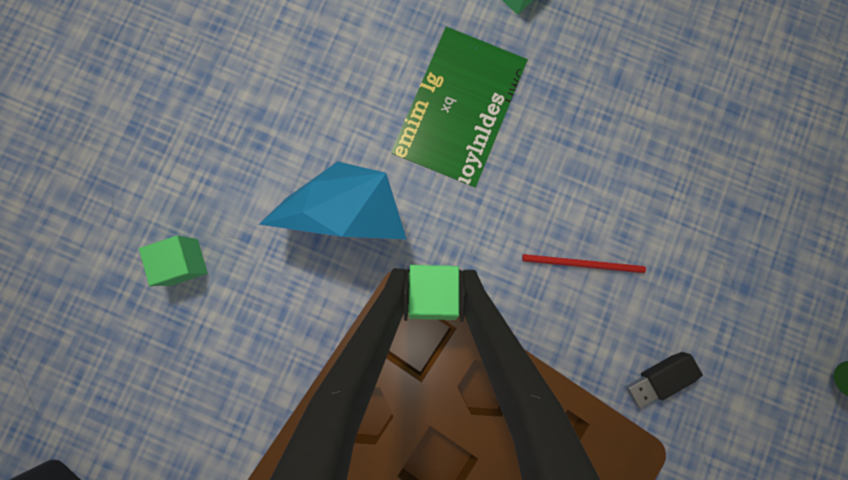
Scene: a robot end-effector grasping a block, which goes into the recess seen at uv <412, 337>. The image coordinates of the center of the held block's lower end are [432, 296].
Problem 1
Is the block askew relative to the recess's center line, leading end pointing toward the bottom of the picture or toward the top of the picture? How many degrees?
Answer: 11° down

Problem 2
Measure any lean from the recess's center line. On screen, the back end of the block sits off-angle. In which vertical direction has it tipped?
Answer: Up

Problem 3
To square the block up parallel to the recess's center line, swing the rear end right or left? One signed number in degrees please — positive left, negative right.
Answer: -1

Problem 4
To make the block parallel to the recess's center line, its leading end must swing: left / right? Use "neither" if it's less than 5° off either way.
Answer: neither

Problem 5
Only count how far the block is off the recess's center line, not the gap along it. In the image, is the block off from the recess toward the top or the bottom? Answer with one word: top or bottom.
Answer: top

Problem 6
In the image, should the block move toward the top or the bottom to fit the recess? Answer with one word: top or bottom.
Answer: bottom

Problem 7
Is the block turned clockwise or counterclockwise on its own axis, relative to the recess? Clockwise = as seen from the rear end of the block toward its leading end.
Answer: Counterclockwise

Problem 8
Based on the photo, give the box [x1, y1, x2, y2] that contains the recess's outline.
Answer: [373, 297, 451, 377]

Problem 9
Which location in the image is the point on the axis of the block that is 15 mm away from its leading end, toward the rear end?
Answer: [433, 291]

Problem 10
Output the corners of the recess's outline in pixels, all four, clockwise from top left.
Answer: [405, 297], [451, 329], [420, 377], [373, 345]

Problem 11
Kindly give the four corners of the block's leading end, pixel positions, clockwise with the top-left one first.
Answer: [412, 275], [454, 276], [454, 318], [410, 317]

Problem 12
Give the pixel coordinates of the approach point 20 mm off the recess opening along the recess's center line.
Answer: [412, 343]

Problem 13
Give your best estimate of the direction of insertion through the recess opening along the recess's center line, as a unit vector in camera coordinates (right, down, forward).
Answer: [-0.02, 0.09, 1.00]

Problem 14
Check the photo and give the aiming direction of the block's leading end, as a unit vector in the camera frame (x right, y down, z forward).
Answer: [-0.01, 0.28, 0.96]

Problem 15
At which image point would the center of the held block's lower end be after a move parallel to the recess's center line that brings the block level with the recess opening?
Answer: [432, 296]

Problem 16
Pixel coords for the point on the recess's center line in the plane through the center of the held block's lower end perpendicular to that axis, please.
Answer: [412, 339]

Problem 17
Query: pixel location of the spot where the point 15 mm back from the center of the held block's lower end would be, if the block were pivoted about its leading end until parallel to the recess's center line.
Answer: [434, 298]
